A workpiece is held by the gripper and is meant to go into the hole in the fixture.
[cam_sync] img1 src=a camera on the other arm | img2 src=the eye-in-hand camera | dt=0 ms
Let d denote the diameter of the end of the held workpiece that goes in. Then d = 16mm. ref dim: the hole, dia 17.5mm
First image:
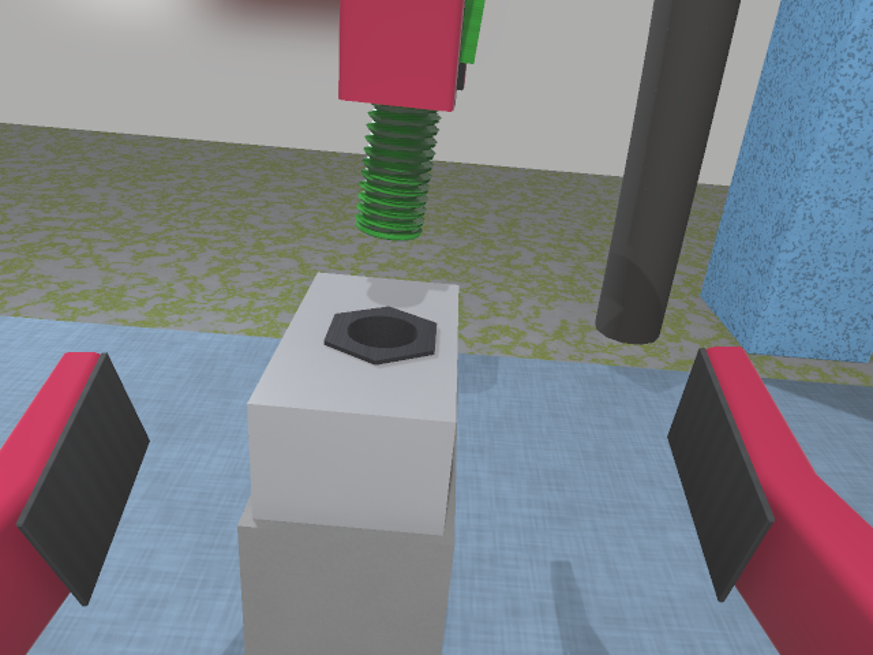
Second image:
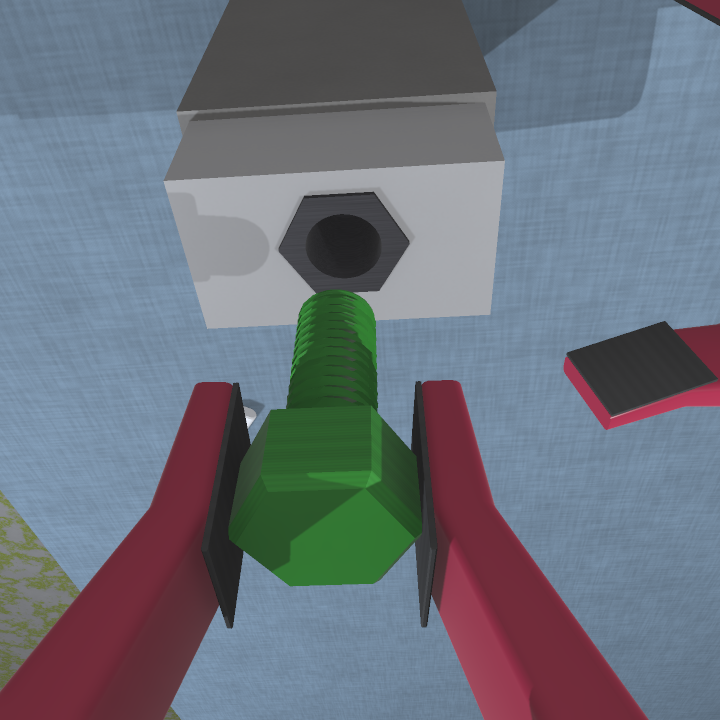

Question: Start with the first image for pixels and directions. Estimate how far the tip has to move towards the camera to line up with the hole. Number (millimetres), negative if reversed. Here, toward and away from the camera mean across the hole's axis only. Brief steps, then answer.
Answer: The first image: tip at [388, 229], hole at [382, 331]
The second image: tip at [336, 320], hole at [343, 247]
Let g be the gap along the axis, d the offset away from the first image's camera, and s the offset to the right in the first image
s ≈ 0.1 mm
In the first image it looks 23.4 mm out along the axis: 0.89 g + 0.45 d = 23.4
In the second image it looks -1.0 mm across the axis (right is positive): -0.98 d - 0.19 s = -1.0
Solving: g = 25.8 mm, d = 1.0 mm
Answer: 1.0
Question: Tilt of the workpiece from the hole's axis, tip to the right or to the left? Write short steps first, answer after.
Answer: Tip at [388, 229]
20 mm back along its center line: [400, 142]
If it were straight, that would be at [393, 141]
The difference has a component of 7.6 px to the right
At about 4.61 px/mm, that's 7.6 / 4.61 = 1.6 mm
Its back end leans asin(1.6 / 20) = 5° that way, so its tip points to the left
Answer: left
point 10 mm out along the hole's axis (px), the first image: [384, 293]
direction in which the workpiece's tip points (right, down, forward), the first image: [-0.16, 0.89, 0.43]
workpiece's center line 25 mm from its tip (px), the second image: [332, 405]
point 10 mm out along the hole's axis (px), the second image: [343, 273]
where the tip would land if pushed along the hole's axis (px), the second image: [339, 247]
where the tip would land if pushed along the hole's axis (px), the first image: [383, 329]
